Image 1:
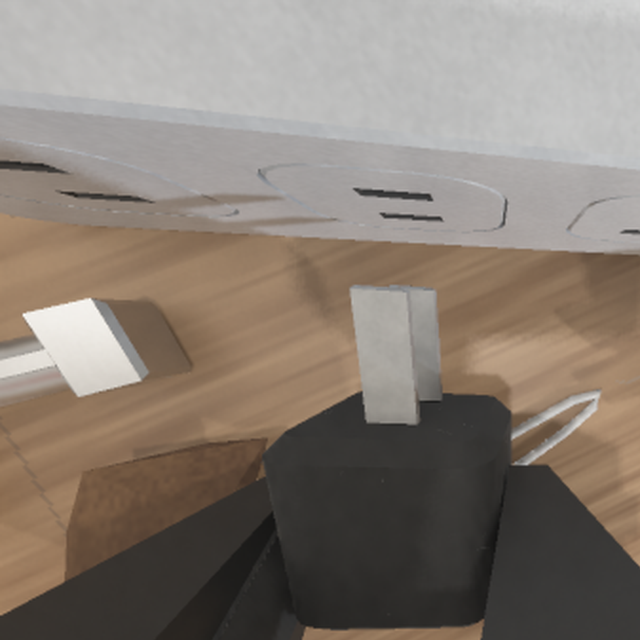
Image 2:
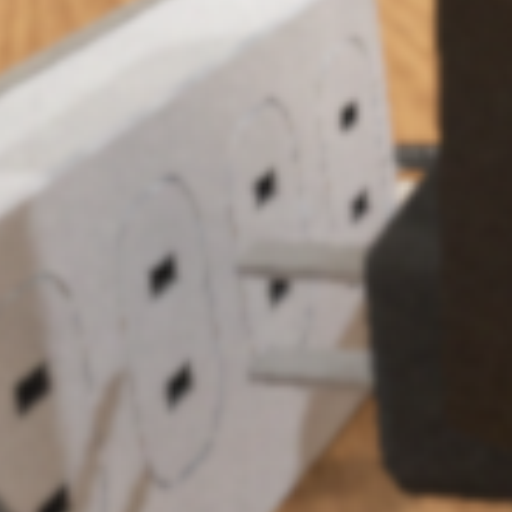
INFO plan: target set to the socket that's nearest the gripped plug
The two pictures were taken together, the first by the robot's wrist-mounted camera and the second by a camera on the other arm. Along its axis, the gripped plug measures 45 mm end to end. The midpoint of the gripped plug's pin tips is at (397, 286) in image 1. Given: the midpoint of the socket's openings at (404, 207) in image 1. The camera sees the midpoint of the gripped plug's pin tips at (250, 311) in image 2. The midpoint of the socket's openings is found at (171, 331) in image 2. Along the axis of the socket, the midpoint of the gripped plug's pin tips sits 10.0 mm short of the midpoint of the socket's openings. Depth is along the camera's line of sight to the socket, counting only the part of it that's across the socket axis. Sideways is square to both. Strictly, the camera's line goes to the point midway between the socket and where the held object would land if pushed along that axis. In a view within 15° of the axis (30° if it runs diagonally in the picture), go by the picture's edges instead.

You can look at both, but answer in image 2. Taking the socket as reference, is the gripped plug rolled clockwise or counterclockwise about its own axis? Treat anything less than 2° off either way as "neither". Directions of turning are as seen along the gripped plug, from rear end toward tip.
Counterclockwise
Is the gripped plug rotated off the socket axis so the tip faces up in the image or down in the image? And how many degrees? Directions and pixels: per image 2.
Up, 5°
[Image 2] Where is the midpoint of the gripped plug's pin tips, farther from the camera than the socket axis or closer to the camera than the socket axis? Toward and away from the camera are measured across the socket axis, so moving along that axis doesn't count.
Closer
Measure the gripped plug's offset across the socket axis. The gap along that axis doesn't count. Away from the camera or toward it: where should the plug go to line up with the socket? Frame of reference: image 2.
Away from it
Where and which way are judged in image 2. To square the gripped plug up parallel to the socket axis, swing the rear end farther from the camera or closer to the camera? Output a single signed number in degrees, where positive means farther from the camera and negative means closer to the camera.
1
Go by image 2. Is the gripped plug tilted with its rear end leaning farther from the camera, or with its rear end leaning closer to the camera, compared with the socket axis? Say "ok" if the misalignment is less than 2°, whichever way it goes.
ok
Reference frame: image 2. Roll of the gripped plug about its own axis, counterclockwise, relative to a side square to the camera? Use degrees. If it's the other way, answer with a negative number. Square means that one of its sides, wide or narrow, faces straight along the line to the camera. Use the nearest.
27
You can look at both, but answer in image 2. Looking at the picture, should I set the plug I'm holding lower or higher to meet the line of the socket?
lower
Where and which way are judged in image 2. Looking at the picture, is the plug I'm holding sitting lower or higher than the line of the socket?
higher
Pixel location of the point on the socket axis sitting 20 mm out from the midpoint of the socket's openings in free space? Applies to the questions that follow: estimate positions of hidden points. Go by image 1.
(420, 361)
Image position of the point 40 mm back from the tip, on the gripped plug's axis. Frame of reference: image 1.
(421, 547)
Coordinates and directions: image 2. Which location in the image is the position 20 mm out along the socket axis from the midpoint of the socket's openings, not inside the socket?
(345, 327)
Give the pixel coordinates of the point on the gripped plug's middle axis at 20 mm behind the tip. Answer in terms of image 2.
(429, 323)
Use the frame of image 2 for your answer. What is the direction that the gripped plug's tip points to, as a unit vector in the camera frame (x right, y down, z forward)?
[-0.93, -0.07, 0.36]
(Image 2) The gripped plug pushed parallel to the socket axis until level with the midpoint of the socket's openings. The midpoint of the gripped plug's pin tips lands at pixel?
(163, 314)
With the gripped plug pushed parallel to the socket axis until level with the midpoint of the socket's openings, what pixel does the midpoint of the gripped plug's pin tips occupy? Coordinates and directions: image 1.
(388, 201)
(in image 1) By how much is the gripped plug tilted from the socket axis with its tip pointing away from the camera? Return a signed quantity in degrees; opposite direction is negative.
-5
